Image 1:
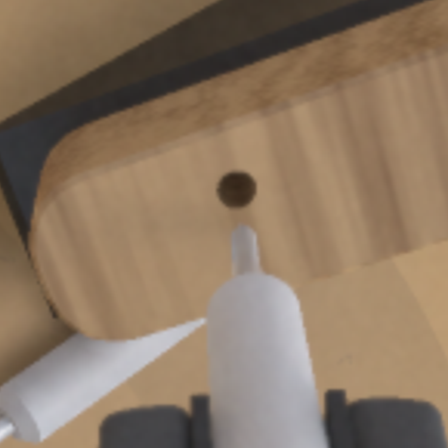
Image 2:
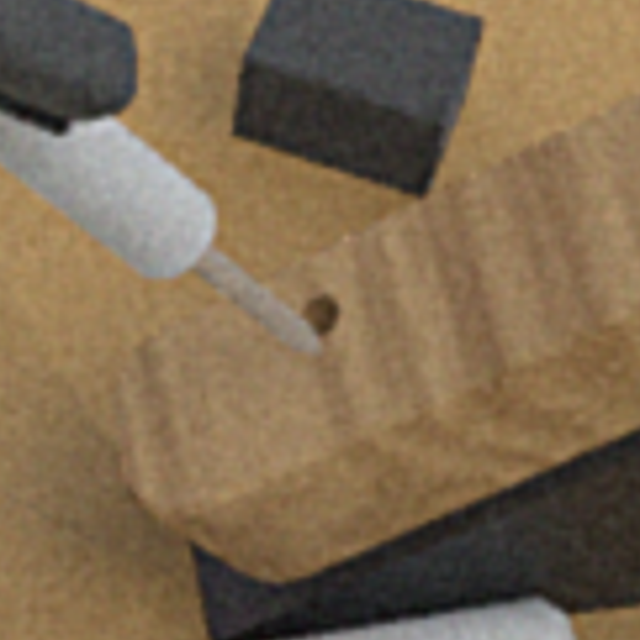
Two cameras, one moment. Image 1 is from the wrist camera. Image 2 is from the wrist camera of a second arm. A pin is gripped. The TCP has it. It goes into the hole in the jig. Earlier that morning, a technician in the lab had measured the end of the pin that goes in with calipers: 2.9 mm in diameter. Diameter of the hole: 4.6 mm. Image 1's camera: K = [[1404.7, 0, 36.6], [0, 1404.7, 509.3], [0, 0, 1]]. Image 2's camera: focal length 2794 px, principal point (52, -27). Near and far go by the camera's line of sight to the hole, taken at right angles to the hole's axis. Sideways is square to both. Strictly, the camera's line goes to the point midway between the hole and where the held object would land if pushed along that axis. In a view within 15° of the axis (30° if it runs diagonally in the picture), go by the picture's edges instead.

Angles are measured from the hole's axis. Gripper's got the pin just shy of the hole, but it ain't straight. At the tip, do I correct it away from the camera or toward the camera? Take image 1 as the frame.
Toward
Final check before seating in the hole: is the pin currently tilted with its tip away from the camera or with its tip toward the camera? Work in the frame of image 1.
It is tilted with its tip 2° away from the camera.
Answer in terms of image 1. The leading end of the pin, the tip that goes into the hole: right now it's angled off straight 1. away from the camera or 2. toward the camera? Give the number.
1
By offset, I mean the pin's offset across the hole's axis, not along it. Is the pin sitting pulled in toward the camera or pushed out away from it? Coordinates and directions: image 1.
Pushed out away from the camera, 4 mm.
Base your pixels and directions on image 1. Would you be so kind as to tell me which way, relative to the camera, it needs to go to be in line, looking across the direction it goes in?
Toward the camera
